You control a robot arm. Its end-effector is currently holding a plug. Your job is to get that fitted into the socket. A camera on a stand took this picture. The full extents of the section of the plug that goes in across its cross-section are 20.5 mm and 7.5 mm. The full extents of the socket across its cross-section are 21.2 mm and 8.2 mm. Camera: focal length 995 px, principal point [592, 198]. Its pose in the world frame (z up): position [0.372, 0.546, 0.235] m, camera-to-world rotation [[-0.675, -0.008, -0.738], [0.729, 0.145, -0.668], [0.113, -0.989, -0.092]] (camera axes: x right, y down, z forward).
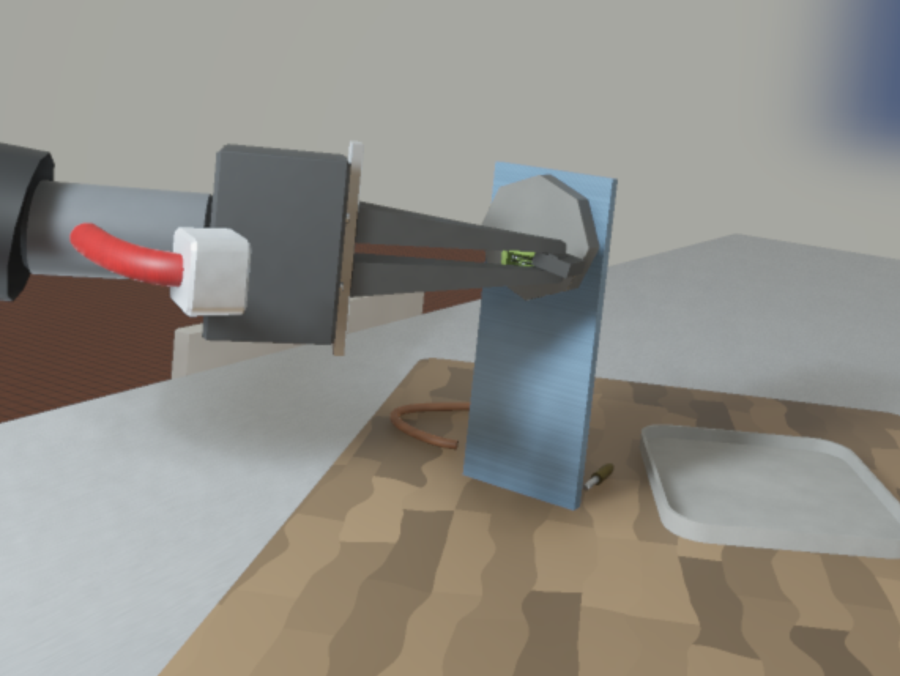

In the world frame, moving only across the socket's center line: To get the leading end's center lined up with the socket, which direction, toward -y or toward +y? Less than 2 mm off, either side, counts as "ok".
-y
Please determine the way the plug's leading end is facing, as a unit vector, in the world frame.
[-0.95, -0.30, 0.00]
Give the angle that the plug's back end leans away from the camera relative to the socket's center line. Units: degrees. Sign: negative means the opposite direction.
-1.8
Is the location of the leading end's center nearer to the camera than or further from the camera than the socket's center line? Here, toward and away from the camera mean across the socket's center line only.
nearer
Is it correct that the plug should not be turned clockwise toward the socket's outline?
Yes
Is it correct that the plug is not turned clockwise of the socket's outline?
No
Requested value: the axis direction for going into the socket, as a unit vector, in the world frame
[-0.96, -0.27, 0.00]
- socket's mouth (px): [522, 261]
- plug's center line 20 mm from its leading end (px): [551, 264]
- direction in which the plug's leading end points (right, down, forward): [0.43, -0.04, 0.90]
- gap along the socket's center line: 1.6 mm
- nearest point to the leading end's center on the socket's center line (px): [520, 261]
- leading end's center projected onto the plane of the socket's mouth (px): [570, 260]
